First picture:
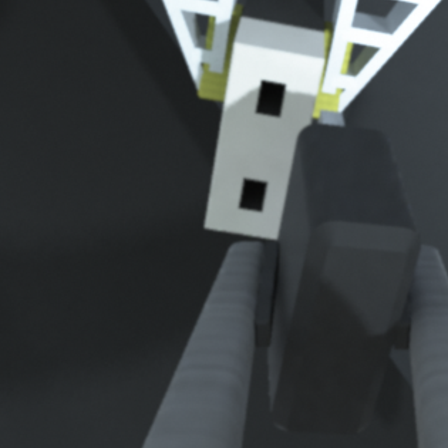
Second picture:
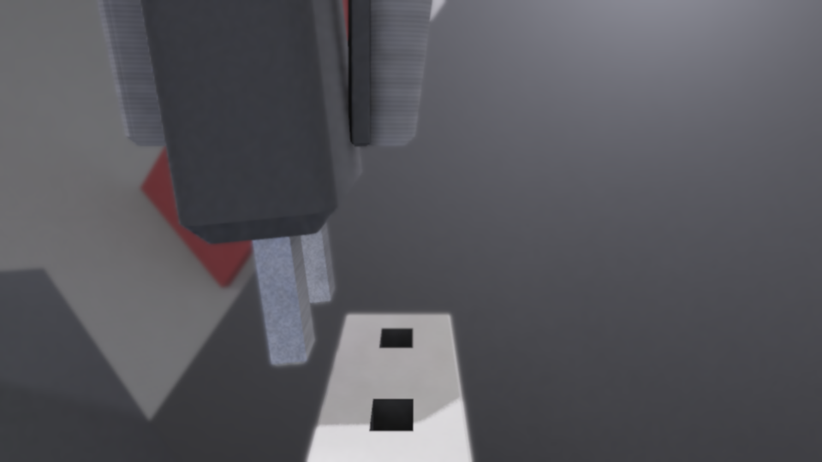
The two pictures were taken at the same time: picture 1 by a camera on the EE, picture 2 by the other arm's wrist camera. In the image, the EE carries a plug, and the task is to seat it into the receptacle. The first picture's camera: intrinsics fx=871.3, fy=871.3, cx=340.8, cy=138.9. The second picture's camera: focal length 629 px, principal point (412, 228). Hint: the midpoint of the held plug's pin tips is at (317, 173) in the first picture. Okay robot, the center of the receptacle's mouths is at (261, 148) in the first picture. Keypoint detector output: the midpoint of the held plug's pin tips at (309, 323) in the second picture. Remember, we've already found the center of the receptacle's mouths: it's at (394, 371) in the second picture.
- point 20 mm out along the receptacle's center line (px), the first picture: (254, 197)
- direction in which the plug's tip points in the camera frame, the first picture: [-0.10, -0.50, 0.86]
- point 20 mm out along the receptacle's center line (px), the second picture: (393, 229)
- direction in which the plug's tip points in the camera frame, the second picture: [0.10, 0.98, 0.19]
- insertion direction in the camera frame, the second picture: [0.00, 0.97, 0.25]
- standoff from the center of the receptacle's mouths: 7.1 mm
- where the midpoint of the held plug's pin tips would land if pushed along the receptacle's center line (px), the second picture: (311, 372)
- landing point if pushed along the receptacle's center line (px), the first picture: (317, 157)
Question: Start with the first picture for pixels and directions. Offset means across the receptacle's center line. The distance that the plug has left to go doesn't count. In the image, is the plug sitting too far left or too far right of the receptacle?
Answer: Right
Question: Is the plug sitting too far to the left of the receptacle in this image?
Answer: No
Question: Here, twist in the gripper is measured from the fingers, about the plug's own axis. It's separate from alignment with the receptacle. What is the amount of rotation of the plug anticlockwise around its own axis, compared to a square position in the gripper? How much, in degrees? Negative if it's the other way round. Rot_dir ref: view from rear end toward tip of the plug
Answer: -10
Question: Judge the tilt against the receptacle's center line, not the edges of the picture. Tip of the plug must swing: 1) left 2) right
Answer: 2
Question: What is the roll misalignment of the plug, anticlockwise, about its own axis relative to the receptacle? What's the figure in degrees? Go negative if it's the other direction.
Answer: 1
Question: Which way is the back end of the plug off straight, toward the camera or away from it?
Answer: Away from the camera, by 4°.
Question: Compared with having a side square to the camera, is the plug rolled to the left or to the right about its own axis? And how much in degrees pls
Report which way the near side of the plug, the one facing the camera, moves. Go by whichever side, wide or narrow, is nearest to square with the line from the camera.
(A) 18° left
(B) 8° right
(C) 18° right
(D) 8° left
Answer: C
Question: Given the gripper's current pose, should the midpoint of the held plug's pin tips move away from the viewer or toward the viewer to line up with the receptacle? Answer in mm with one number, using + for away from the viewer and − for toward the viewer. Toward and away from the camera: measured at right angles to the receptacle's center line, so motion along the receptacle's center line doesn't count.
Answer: -1.0
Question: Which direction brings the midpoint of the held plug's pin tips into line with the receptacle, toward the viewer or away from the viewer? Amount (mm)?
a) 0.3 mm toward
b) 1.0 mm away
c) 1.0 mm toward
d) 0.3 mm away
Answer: c
